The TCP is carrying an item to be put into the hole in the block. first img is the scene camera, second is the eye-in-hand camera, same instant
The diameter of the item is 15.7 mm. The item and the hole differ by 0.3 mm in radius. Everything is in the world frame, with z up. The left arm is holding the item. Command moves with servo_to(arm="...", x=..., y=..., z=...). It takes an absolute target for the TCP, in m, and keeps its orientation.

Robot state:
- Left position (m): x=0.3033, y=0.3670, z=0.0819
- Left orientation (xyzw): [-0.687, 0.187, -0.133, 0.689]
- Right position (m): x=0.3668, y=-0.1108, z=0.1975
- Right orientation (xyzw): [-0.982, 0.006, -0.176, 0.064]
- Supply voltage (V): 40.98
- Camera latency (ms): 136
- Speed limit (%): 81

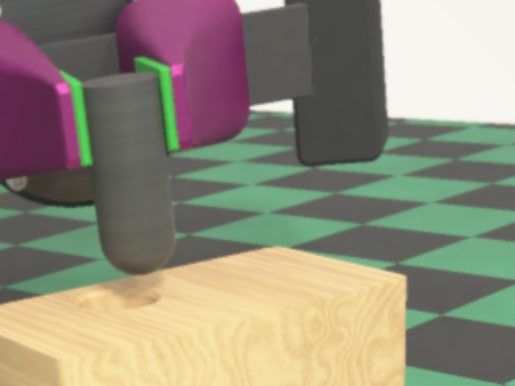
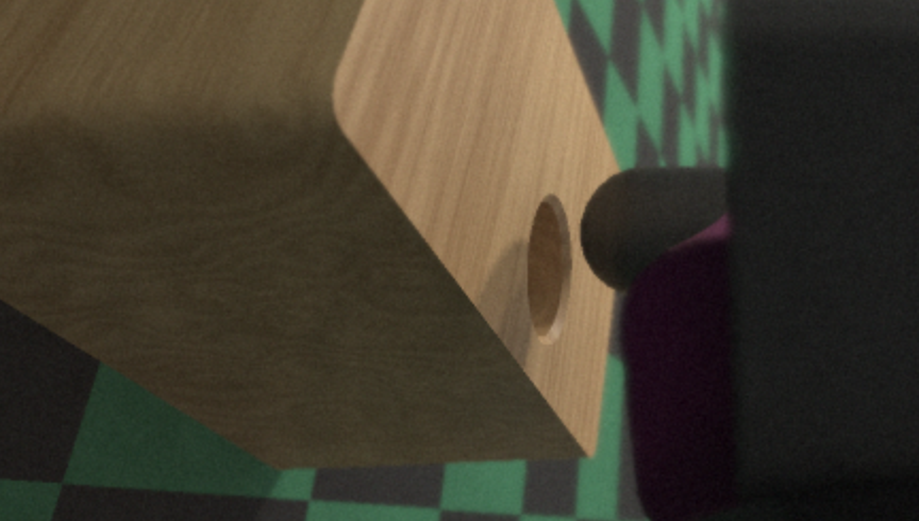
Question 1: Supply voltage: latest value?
40.98 V

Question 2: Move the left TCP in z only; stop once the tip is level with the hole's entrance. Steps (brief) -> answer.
Now at x=0.3033, y=0.3670, z=0.0819
Move by x=0.0000, y=0.0000, z=-0.0049
x: 0.3033 + 0.0000 = 0.3033
y: 0.3670 + 0.0000 = 0.3670
z: 0.0819 - 0.0049 = 0.0770
Answer: servo_to(arm="left", x=0.3033, y=0.3670, z=0.0770)
